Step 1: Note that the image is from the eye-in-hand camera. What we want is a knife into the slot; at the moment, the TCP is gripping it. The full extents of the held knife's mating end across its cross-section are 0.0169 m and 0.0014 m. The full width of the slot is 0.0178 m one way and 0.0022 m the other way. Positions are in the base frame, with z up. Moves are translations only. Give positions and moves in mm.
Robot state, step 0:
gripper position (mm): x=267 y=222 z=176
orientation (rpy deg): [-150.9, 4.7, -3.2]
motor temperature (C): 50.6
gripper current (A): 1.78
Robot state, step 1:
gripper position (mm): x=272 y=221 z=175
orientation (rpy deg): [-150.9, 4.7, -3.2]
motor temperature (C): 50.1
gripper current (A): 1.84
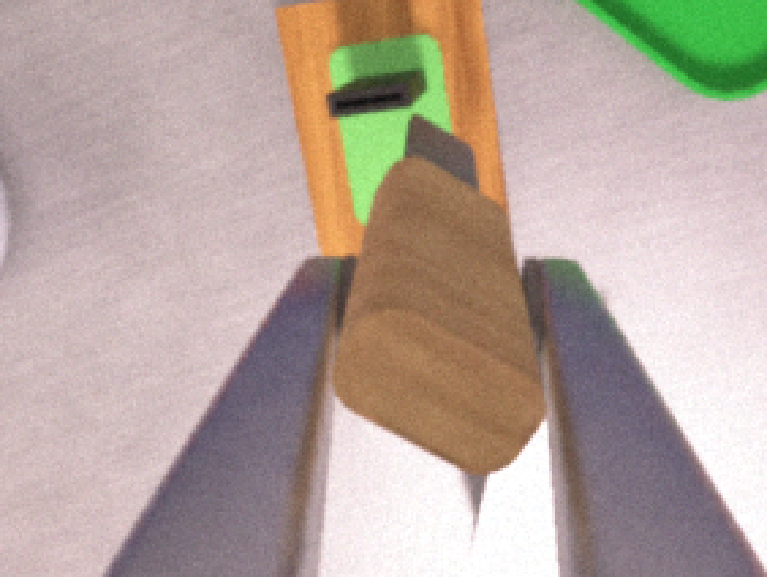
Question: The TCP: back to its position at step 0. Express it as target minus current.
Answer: x=-5 y=1 z=1
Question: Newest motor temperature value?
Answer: 50.1 C
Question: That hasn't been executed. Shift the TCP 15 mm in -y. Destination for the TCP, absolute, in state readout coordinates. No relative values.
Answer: x=272 y=206 z=175
